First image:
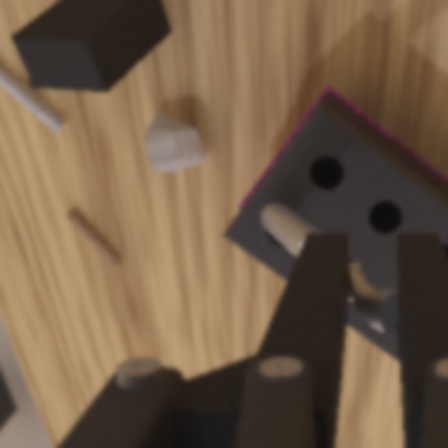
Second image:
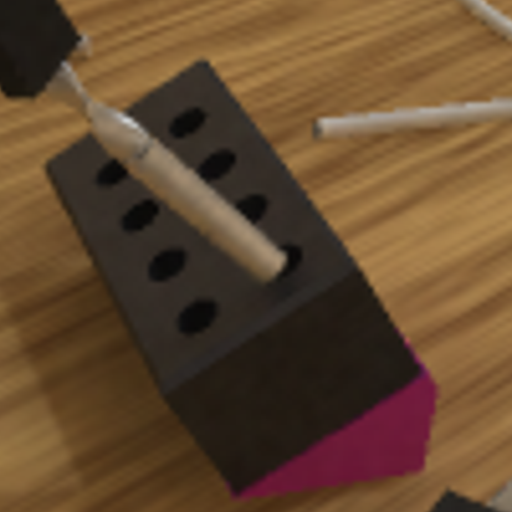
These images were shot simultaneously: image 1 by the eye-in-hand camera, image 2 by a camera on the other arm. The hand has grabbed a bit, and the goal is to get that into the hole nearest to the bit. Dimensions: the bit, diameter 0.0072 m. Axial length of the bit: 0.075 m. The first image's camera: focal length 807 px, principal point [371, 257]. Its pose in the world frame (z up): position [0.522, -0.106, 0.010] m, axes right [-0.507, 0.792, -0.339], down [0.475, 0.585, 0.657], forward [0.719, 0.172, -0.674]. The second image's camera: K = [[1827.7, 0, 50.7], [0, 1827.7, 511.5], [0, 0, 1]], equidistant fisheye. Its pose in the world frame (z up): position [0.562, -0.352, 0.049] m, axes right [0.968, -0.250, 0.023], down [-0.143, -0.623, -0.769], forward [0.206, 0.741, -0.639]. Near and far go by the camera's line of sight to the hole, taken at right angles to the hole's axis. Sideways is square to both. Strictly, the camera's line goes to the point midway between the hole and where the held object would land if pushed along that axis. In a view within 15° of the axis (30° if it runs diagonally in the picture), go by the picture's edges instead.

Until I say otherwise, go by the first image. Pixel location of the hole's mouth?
[283, 230]
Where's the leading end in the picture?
[274, 216]
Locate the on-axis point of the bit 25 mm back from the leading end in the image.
[303, 240]
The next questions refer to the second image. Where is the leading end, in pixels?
[273, 271]
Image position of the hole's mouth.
[281, 261]
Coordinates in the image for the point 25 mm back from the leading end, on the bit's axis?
[173, 182]
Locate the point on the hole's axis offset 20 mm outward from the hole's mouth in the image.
[232, 186]
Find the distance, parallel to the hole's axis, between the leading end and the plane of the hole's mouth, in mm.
2.1 mm
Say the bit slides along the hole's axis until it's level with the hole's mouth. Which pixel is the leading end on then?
[278, 278]
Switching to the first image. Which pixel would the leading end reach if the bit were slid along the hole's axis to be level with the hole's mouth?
[275, 214]
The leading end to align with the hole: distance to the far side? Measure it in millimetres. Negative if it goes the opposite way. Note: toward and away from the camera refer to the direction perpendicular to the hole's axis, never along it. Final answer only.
2.8
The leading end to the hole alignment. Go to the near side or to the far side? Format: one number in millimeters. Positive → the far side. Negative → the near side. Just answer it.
2.8
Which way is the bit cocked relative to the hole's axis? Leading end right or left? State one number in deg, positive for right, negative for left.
-19
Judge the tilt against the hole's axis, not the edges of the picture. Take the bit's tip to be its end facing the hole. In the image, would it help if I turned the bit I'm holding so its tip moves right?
Yes
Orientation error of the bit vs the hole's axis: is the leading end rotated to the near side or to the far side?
far side
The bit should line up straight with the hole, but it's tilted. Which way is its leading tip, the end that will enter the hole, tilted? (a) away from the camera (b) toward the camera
a
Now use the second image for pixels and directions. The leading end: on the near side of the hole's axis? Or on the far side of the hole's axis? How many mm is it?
3.8 mm to the near side
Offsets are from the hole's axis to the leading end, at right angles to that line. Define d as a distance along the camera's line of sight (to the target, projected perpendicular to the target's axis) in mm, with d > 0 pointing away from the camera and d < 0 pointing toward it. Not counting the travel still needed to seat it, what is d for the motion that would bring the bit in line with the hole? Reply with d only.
3.8
